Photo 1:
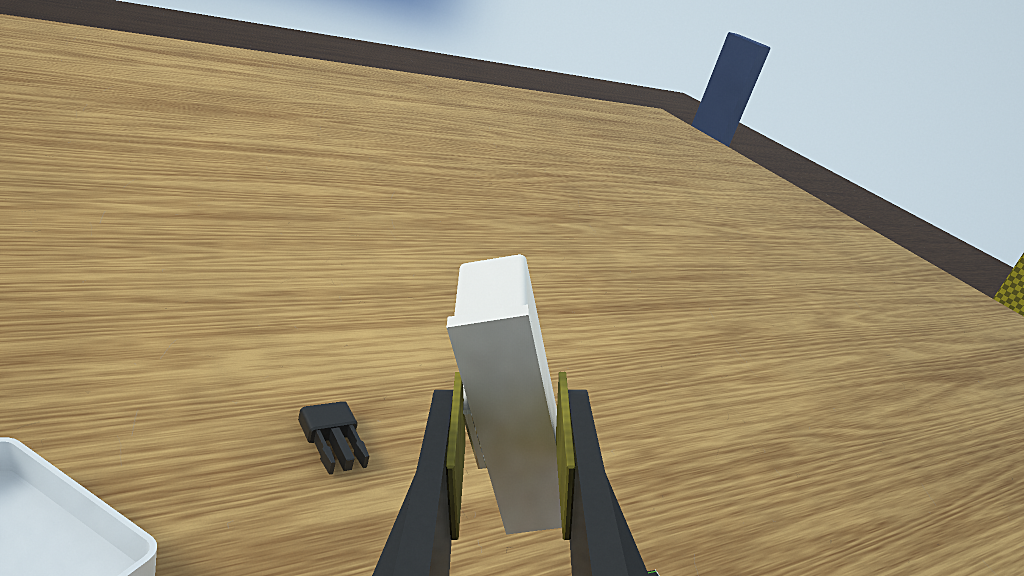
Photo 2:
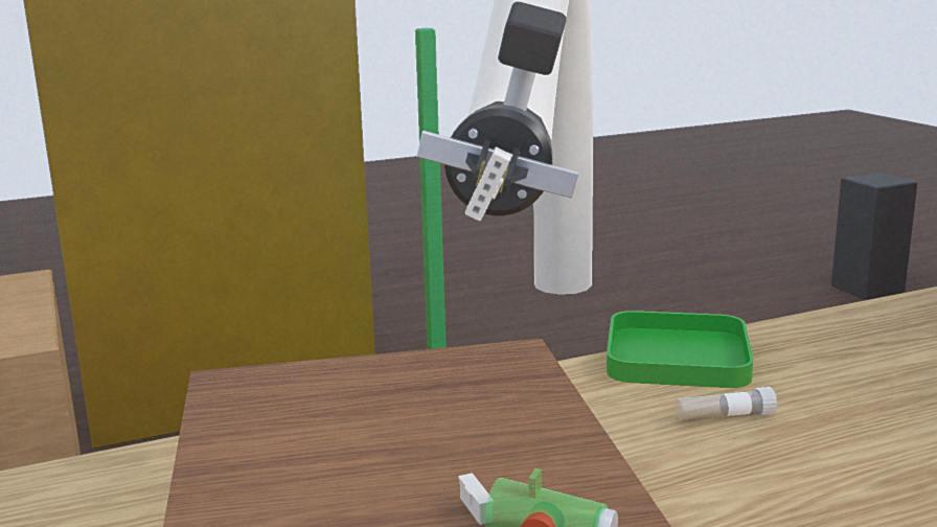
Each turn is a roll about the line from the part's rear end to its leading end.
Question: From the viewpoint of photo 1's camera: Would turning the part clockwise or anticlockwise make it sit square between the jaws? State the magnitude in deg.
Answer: Clockwise, 11 deg
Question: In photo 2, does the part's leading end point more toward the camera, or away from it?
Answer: Toward
